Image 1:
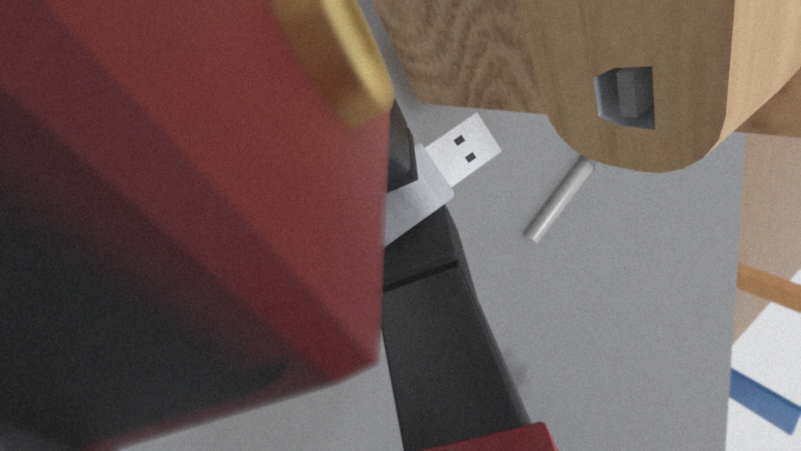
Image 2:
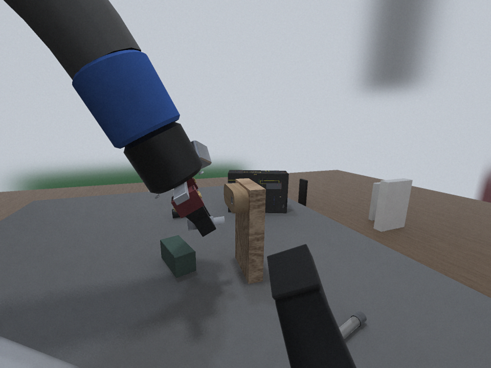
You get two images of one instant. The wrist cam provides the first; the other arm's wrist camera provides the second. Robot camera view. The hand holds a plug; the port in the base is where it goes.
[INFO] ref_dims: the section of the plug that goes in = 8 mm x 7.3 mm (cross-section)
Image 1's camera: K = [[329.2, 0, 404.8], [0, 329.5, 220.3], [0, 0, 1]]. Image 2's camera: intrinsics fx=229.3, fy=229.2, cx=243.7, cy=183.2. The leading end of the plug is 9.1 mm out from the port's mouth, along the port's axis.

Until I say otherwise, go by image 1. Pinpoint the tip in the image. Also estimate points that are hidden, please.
(482, 136)
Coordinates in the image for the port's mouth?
(622, 98)
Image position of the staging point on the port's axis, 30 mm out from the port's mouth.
(452, 233)
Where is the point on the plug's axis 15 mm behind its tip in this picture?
(417, 181)
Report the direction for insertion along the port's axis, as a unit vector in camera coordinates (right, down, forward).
[0.78, -0.60, 0.17]
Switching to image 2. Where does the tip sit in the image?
(224, 219)
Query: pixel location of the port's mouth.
(231, 200)
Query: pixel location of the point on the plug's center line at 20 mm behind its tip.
(205, 222)
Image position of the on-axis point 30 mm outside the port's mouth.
(204, 202)
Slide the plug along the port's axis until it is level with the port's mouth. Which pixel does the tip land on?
(232, 218)
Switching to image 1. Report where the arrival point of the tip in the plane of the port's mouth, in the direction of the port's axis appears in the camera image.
(518, 109)
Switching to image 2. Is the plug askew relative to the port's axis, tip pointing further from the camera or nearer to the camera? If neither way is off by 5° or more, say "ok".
ok
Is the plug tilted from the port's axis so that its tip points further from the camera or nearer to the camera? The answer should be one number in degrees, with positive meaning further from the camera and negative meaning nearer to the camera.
-1
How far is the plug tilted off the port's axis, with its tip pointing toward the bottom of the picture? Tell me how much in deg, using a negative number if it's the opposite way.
-3
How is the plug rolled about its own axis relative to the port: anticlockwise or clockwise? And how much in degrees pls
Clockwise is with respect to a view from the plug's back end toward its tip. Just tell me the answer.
26° anticlockwise
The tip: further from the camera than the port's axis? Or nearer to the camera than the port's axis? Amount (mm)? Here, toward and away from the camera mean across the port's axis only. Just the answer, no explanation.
4.3 mm further
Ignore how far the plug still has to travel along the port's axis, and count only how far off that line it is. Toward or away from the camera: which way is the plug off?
Away from the camera
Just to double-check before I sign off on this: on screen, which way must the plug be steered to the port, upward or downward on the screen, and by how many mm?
Upward, 20.3 mm
